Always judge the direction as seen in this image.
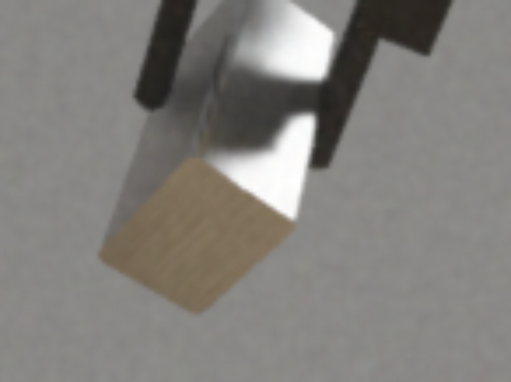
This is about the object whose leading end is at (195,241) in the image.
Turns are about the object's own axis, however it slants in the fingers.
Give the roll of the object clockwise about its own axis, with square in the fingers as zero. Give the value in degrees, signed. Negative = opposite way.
19

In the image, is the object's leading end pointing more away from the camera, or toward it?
toward
